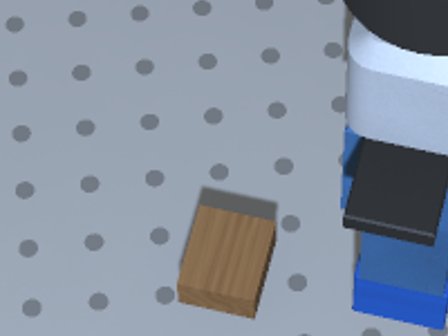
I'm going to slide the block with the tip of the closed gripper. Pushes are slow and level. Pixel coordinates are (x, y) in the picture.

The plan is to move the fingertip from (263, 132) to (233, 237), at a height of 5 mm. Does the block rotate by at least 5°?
No
